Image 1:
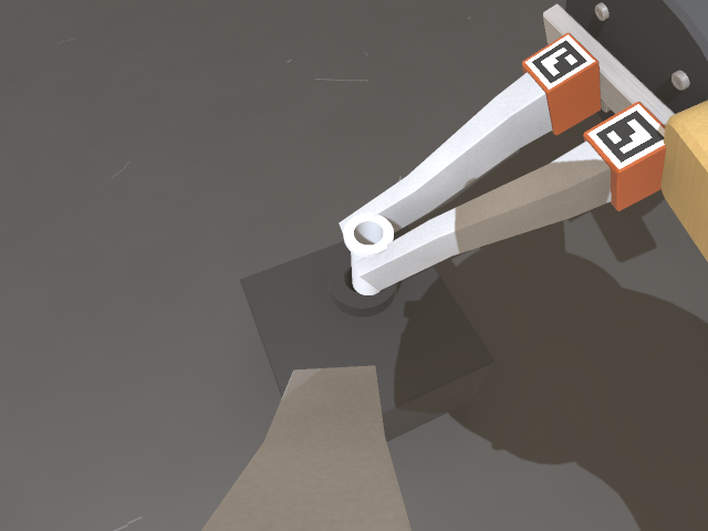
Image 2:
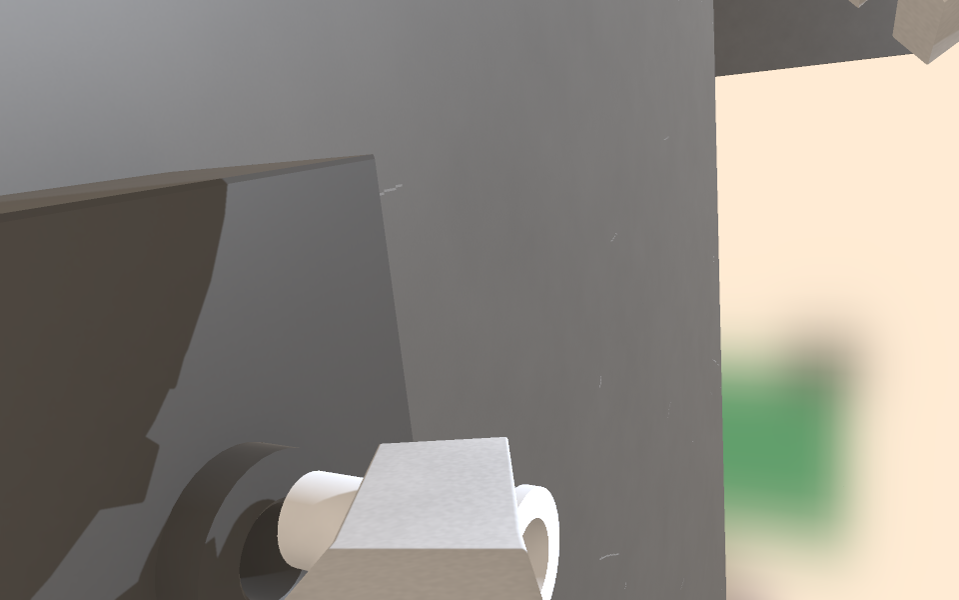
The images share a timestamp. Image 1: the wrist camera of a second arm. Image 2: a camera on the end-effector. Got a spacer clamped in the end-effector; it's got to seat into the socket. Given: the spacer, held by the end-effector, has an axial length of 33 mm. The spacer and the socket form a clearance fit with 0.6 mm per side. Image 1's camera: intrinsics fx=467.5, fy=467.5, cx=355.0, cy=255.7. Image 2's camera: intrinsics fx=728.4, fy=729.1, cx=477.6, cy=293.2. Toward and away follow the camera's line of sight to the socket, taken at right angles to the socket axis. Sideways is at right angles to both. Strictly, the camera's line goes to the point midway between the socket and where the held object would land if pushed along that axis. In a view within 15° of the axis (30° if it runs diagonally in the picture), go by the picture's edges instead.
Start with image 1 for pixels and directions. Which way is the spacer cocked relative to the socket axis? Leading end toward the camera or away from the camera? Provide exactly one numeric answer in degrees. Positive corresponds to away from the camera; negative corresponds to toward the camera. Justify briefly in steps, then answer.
If it were straight, the spacer would be seen about 30° from end-on
It's seen about 30° from end-on
Its back end leans 30 - 30 = 0°
=> 0
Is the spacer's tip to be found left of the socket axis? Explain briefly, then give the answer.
Leading end at (368, 281), socket at (362, 276)
Gap along the axis ≈ 6.4 mm
Pushed straight in, it lands at (368, 289)
Its miss has a component of 5.7 px right
Scale that way ≈ 2.4 px/mm
Offset = 5.7 / 2.4 = 2.4 mm
=> no
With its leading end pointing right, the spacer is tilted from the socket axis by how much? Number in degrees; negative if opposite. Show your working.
Leading end at (368, 281)
30 mm back along its center line: (368, 237)
If it were straight, that would be at (368, 237)
The difference has a component of 0.0 px left
At about 2.87 px/mm, that's 0.0 / 2.87 = 0.0 mm
Its back end leans asin(0.0 / 30) = 0° that way
=> 0
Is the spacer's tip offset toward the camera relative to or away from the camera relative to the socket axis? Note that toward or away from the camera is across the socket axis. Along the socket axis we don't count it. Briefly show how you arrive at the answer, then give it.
Image 1: leading end at (368, 281), socket at (362, 276)
Image 2: leading end at (310, 518), socket at (280, 553)
Let g be the gap along the axis, d the offset away from image 1's camera, and s the offset to the right in image 1
s ≈ 2.4 mm
In image 1 it looks -1.8 mm out along the axis: 0.51 g + 0.86 d - 0.01 s = -1.8
In image 2 it looks 2.5 mm out along the axis: 0.77 g + 0.17 d - 0.61 s = 2.5
Solving: g = 6.4 mm, d = -5.9 mm
=> toward
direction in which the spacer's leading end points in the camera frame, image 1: [0.02, 0.55, 0.83]
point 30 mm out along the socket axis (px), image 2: (466, 597)
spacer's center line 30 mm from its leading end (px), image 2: (510, 559)
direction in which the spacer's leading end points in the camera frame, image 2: [-0.89, -0.02, 0.46]
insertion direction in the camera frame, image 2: [-0.89, -0.02, 0.46]
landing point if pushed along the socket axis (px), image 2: (274, 511)
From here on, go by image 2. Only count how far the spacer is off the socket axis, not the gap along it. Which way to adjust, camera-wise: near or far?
Far.
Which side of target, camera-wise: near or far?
Near.
